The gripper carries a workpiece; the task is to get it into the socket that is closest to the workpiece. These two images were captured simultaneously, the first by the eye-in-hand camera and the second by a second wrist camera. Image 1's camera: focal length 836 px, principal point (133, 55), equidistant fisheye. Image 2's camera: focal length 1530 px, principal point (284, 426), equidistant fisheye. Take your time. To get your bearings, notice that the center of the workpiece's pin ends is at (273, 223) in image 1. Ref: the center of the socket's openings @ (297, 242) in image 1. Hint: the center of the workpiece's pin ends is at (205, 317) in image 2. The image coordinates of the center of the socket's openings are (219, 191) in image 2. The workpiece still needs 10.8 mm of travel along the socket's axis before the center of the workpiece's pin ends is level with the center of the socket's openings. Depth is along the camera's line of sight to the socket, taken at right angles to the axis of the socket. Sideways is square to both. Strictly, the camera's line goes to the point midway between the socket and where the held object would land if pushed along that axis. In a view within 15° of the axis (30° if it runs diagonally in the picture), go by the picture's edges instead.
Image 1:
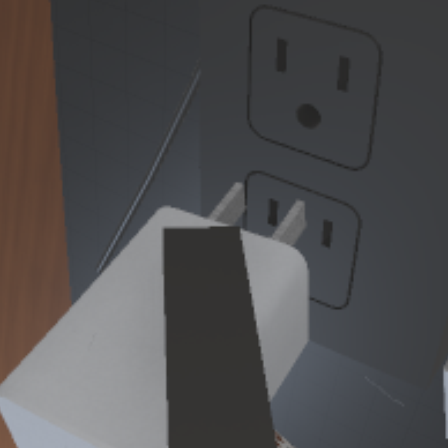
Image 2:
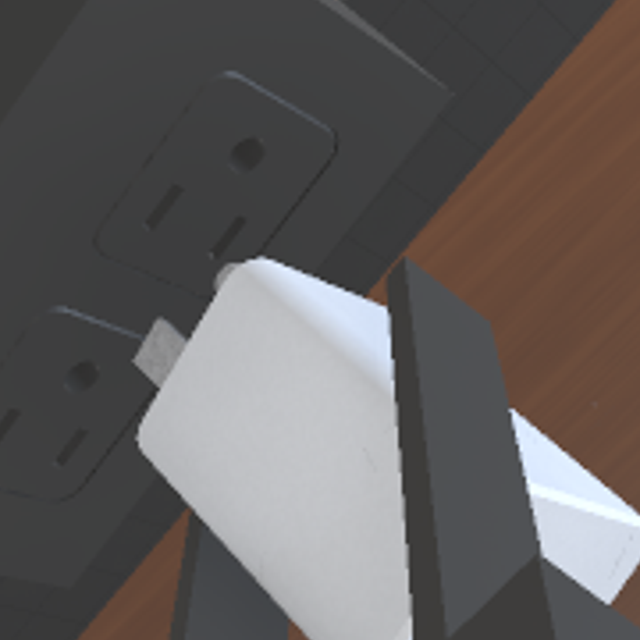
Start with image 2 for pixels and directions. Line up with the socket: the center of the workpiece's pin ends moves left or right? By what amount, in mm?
11.8 mm right

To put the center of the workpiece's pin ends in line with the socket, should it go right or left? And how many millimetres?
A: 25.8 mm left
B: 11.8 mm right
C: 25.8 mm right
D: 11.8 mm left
B

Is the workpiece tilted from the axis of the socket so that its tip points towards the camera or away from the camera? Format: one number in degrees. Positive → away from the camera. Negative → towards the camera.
5.1

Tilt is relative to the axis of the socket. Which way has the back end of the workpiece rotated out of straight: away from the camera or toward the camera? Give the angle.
Toward the camera, 5.1°

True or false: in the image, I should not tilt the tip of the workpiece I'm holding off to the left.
True

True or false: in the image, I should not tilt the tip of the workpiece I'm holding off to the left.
True

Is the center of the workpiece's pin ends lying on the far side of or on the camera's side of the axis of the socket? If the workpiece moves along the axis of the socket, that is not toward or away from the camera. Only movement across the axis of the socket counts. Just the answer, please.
far side

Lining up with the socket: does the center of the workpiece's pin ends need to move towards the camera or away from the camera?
towards
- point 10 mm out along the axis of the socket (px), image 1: (273, 269)
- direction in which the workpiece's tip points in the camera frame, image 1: [0.56, -0.50, 0.66]
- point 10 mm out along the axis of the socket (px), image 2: (259, 234)
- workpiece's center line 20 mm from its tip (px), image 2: (292, 399)
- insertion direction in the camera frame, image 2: [-0.52, -0.62, 0.59]
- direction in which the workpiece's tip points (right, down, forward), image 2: [-0.54, -0.53, 0.66]
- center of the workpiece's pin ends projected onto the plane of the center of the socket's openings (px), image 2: (165, 268)
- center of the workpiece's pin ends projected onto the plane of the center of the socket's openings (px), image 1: (300, 194)
